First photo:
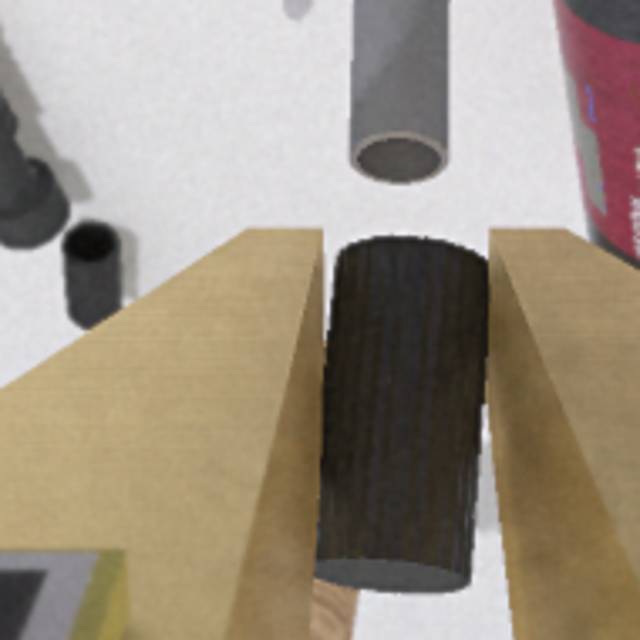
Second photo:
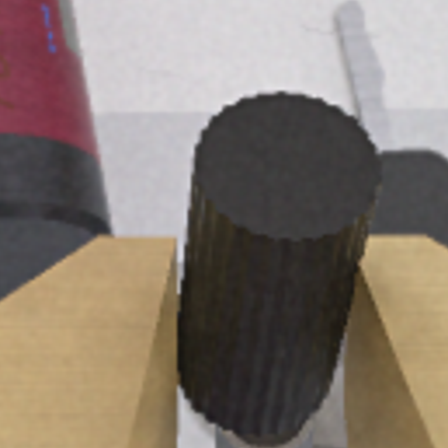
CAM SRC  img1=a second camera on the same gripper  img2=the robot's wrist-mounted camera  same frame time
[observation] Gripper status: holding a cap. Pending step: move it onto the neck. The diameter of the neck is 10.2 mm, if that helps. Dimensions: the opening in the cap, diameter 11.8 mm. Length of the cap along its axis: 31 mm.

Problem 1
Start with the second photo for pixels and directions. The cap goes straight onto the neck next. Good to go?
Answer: No. Swing the cap's tail end 3.6 degrees left and 6.2 degrees to the near side, pivoting on its leading end. Move the cap 2 mm right and 1 mm to the far side. Then push it straight on.
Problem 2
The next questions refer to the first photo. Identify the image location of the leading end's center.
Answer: (414, 266)
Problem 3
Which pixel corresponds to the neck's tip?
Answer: (399, 160)
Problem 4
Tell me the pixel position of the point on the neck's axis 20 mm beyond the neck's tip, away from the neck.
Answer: (396, 340)
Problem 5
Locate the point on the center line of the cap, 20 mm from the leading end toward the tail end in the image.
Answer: (396, 465)
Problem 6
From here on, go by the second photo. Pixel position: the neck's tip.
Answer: (266, 410)
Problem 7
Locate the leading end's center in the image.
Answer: (253, 366)
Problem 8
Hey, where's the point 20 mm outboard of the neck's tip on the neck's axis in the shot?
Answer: (272, 318)
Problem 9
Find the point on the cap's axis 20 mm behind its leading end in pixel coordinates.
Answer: (274, 241)
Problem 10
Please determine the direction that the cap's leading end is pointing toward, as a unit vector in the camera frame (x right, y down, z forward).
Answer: [-0.09, 0.54, 0.84]
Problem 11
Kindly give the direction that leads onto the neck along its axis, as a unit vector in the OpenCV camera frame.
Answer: [-0.02, 0.45, 0.89]
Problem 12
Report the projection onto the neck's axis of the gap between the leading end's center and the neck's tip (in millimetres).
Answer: 13
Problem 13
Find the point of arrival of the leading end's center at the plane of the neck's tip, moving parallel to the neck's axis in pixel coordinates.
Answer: (250, 421)
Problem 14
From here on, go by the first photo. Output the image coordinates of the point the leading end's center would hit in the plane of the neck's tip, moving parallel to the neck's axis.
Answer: (415, 153)
